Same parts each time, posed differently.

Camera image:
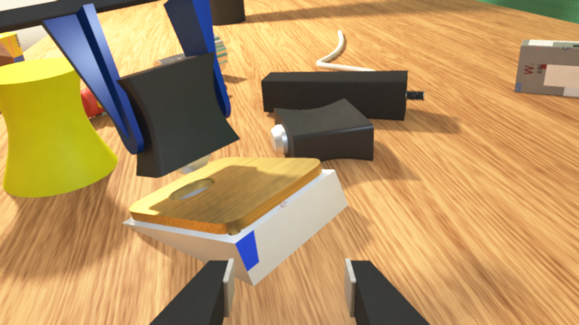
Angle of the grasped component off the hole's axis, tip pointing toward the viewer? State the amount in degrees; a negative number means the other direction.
+0.4

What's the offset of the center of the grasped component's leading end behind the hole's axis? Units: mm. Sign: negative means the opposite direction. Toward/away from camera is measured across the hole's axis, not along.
+8.0

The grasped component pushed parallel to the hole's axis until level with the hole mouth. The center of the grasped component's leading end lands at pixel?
[198, 181]

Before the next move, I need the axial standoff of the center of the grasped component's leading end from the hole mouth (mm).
7.2

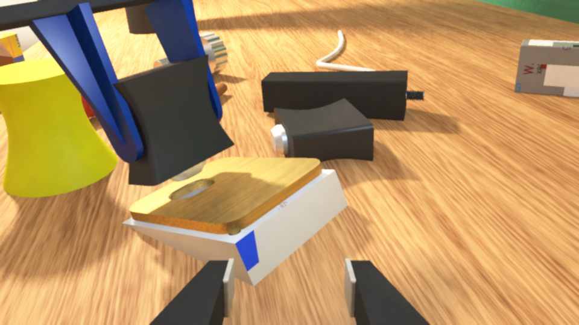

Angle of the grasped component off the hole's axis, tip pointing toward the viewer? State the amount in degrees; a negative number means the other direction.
0.0

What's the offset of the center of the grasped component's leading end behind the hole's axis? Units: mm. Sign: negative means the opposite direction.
0.0

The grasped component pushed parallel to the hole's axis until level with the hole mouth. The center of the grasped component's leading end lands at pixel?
[192, 188]

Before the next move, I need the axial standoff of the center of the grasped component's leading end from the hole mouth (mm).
6.9

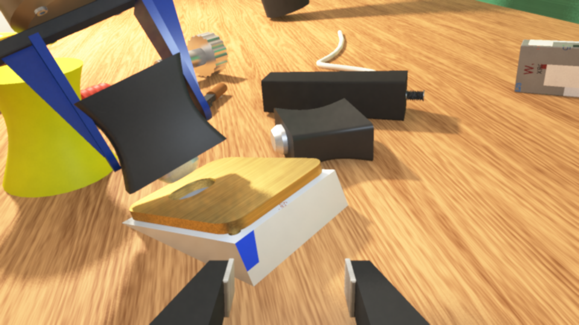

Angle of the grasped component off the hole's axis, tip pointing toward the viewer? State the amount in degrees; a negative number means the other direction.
+5.4

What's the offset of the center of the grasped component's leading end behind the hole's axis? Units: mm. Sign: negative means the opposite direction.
+1.9

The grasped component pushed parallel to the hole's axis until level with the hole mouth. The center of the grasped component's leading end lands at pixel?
[187, 188]

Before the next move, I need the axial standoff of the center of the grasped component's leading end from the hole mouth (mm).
6.9

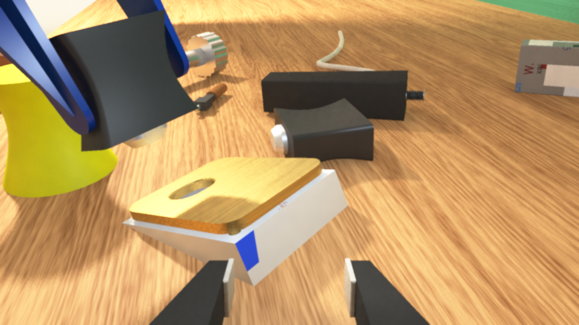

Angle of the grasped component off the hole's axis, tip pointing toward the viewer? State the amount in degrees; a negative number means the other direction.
+0.9

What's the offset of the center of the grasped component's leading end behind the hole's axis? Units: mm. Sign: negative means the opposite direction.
-8.1

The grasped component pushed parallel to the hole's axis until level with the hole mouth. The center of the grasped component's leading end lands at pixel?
[169, 201]

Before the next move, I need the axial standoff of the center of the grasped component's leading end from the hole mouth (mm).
29.0

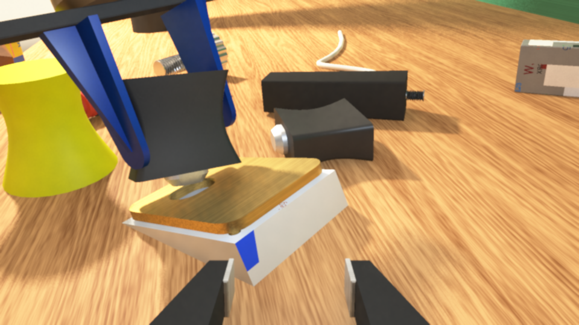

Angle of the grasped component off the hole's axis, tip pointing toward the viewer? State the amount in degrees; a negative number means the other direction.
+7.6

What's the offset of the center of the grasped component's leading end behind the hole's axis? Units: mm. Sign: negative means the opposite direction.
+1.9

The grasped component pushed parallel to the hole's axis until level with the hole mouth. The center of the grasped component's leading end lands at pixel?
[189, 188]

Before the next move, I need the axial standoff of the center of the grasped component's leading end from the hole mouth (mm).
2.6

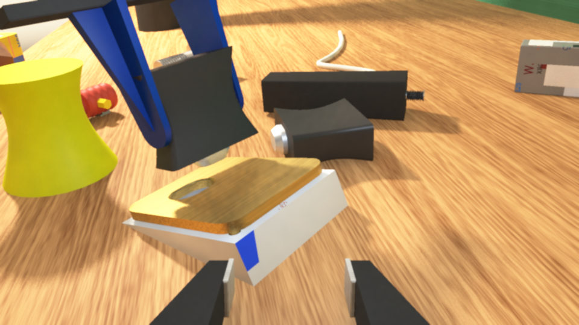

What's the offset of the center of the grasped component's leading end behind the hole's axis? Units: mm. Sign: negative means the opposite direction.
+11.2

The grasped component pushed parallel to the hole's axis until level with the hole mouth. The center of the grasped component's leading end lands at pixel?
[216, 173]

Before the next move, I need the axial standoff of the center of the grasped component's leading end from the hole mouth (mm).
6.9

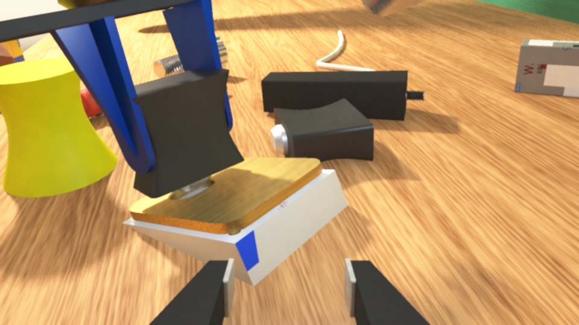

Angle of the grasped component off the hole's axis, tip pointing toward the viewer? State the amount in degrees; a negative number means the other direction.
-6.9

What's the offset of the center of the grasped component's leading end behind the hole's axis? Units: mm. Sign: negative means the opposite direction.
+1.6

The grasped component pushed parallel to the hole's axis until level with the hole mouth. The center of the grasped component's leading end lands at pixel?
[193, 186]

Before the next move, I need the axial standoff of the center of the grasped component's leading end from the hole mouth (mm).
1.2

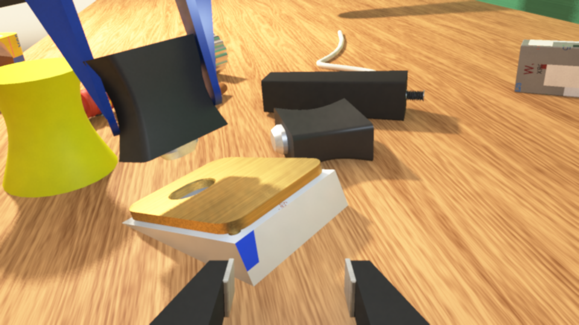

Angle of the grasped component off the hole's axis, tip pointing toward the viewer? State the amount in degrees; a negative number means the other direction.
0.0

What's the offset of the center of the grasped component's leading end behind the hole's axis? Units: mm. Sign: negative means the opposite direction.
-0.3

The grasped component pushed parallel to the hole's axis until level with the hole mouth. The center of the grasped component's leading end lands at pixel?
[191, 188]

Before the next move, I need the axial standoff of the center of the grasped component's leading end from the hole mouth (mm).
17.6
